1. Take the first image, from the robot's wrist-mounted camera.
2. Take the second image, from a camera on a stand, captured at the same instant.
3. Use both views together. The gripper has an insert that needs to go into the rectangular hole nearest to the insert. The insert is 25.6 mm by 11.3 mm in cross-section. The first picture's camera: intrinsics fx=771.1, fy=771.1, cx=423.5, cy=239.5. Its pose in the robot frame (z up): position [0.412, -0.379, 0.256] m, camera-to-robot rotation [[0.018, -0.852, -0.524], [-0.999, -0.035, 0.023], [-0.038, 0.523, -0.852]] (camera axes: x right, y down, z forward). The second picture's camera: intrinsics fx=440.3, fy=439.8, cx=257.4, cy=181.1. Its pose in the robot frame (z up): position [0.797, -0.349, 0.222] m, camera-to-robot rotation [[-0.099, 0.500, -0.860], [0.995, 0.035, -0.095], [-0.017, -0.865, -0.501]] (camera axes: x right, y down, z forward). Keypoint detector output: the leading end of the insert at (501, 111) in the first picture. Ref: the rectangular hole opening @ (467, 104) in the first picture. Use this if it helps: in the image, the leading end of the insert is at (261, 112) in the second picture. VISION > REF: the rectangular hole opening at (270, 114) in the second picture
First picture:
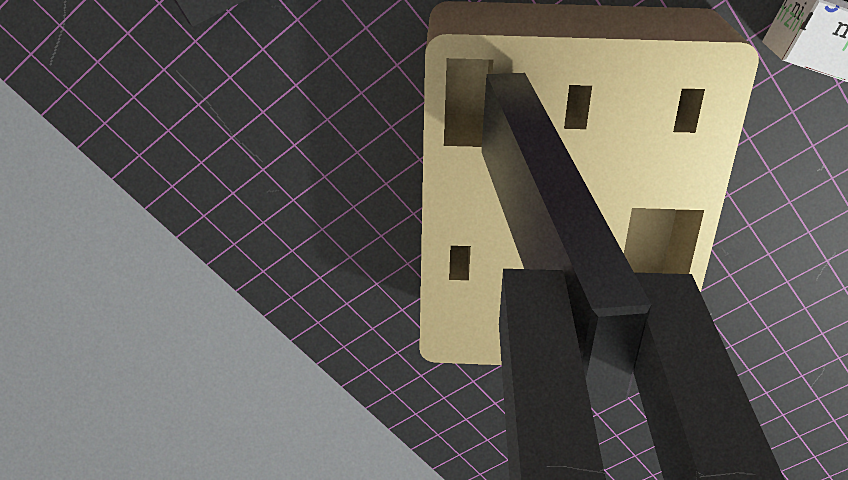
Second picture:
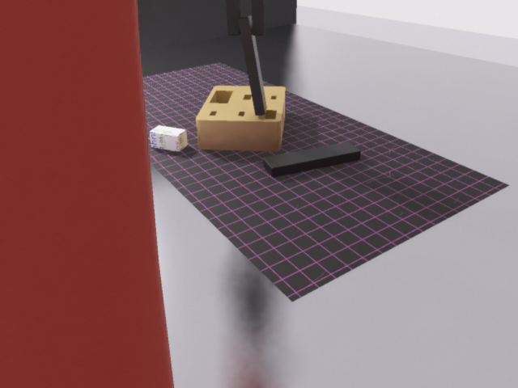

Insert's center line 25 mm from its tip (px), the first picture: (520, 153)
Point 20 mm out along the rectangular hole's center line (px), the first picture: (468, 130)
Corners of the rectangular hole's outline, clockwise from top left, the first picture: (446, 58), (493, 59), (487, 147), (443, 145)
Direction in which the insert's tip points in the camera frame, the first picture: [-0.12, -0.59, 0.80]
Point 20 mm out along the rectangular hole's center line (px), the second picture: (270, 97)
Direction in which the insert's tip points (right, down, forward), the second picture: [0.17, 0.90, 0.40]
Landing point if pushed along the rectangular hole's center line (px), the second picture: (261, 113)
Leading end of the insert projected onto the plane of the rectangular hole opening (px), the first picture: (501, 109)
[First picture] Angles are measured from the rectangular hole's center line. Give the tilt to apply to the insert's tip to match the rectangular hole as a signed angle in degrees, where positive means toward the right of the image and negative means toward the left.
+8.7°
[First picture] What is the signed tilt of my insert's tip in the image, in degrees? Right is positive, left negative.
-8.7°
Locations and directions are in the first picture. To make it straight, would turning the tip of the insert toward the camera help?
No
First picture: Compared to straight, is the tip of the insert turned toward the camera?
Yes
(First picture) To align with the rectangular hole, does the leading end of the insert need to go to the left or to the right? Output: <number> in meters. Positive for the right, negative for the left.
-0.0100
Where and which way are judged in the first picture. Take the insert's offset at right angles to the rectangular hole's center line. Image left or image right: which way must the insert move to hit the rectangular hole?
Image left
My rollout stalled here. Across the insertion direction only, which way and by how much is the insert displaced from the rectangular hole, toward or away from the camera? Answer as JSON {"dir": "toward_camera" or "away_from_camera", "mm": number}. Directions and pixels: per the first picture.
{"dir": "away_from_camera", "mm": 2.7}
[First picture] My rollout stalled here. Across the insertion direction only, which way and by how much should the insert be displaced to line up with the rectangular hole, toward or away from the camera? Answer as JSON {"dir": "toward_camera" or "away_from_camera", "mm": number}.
{"dir": "toward_camera", "mm": 2.7}
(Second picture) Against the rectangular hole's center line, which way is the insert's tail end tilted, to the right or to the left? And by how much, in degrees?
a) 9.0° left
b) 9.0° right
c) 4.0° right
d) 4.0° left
a
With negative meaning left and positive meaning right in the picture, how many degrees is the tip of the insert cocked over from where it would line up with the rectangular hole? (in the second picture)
9.0°
